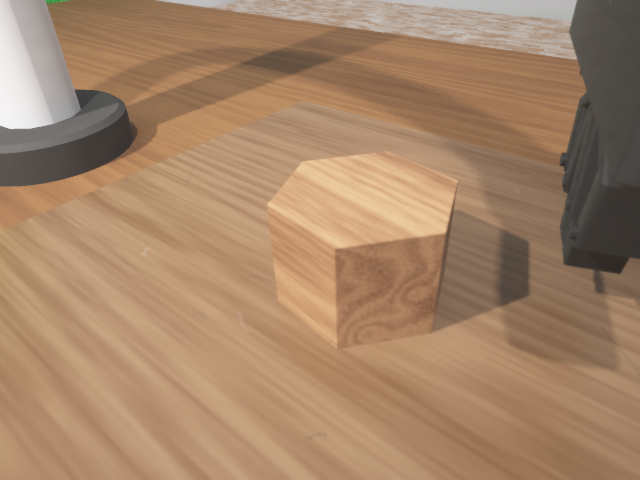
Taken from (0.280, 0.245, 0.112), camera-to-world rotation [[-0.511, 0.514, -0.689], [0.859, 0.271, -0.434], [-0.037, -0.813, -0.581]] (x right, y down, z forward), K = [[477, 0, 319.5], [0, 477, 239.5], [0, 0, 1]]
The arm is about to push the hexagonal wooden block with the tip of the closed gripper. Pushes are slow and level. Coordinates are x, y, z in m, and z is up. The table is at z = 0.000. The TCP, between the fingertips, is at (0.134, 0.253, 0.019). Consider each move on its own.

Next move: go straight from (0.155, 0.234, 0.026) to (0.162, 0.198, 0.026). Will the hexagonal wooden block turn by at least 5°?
No.

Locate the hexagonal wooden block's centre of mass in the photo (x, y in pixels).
(363, 242)

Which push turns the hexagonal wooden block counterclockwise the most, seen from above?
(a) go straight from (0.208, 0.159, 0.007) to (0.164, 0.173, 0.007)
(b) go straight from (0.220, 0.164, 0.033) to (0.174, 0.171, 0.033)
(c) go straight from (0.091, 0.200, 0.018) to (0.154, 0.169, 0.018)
(c)
